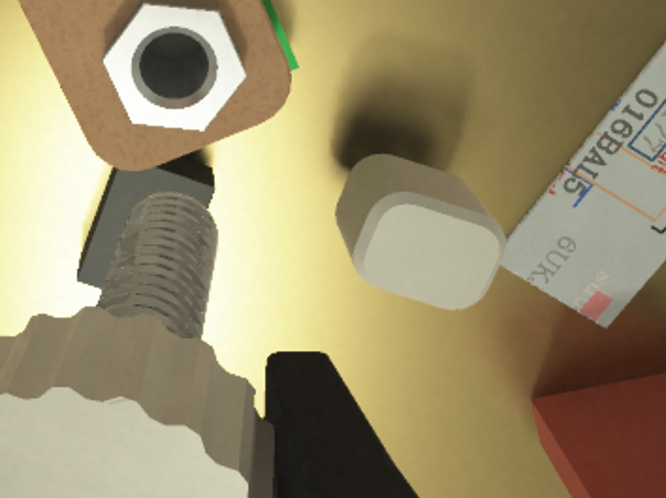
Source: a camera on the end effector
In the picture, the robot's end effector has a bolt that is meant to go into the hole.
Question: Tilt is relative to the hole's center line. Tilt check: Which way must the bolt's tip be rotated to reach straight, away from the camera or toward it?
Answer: The tip must be rotated 3° away from the camera.
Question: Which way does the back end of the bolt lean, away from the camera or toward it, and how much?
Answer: Away from the camera, 3 degrees.
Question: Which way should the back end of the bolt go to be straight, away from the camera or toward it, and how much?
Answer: Toward the camera, 3 degrees.
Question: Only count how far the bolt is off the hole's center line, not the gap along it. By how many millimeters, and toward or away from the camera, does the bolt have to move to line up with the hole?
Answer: 8 mm toward the camera.
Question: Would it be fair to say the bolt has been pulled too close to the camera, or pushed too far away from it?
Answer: pushed
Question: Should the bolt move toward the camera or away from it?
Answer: toward
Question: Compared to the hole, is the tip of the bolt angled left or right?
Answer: Right.
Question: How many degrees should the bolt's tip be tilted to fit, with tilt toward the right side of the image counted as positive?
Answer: -8°
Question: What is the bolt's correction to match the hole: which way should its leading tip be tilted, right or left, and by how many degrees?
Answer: Left, 8 degrees
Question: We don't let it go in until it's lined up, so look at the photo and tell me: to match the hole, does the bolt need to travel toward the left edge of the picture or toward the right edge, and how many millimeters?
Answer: Toward the right edge, 1 mm
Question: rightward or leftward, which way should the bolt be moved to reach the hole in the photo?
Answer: rightward
